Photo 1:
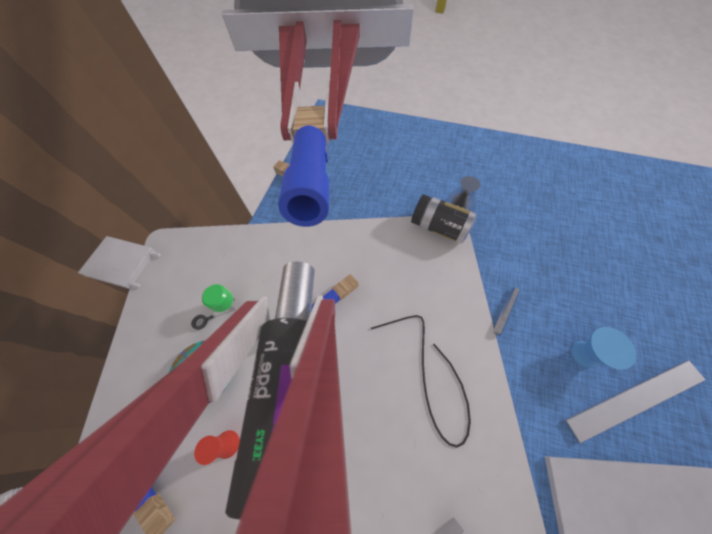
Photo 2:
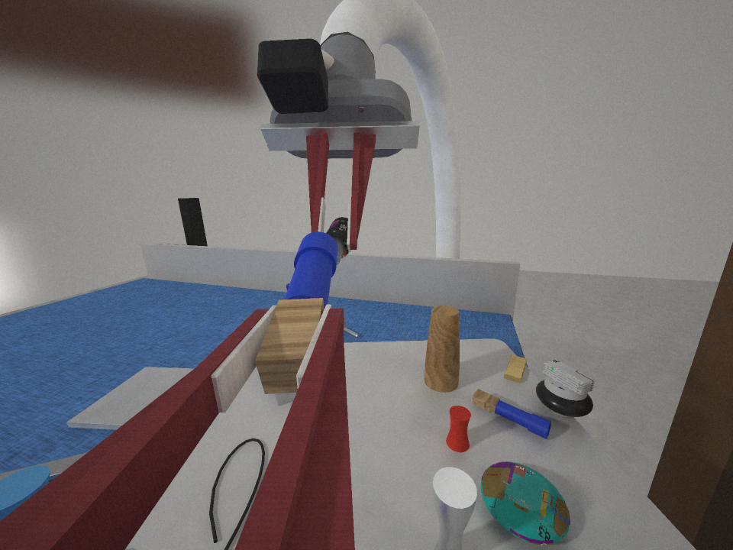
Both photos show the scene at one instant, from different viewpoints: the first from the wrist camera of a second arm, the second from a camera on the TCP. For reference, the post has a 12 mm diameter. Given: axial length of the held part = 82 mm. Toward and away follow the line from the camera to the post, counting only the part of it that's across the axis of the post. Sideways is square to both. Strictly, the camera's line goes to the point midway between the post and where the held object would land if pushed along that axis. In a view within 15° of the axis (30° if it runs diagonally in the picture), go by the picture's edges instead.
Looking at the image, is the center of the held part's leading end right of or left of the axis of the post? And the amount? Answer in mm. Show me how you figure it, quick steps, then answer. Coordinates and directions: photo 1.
Leading end at (303, 208), post at (299, 270)
Gap along the axis ≈ 20.5 mm
Pushed straight on, it lands at (297, 251)
Its miss has a component of 3.5 px left
Scale that way ≈ 2.81 px/mm
Offset = 3.5 / 2.81 = 1.2 mm
Answer: 1.2 mm left

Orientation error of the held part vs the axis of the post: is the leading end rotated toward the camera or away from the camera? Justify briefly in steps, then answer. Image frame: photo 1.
Leading end at (303, 208)
50 mm back along its center line: (309, 145)
If it were straight, that would be at (314, 132)
The difference has a component of 12.9 px away from the camera
At about 1.84 px/mm, that's 12.9 / 1.84 = 7.0 mm
Its rear end leans asin(7.0 / 50) = 8° that way, so its leading end points toward the camera
Answer: Toward

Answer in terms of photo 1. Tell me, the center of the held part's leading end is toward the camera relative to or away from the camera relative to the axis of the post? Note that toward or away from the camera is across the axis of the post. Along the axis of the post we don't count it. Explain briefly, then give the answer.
Photo 1: leading end at (303, 208), post at (299, 270)
Photo 2: leading end at (319, 248), post at (330, 257)
Let g be the gap along the axis, d the offset away from photo 1's camera, and s the offset to the right in photo 1
s ≈ -1.3 mm
In photo 1 it looks 23.7 mm out along the axis: 0.85 g - 0.52 d = 23.7
In photo 2 it looks -1.8 mm out along the axis: 0.36 g + 0.7 d + 0.62 s = -1.8
Solving: g = 20.5 mm, d = -12.0 mm
Answer: Toward

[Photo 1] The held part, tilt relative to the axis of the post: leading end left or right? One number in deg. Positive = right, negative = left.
1
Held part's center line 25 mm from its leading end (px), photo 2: (313, 272)
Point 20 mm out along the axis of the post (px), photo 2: (325, 270)
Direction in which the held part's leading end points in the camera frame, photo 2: [-0.05, -0.50, 0.86]
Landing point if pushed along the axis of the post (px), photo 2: (325, 238)
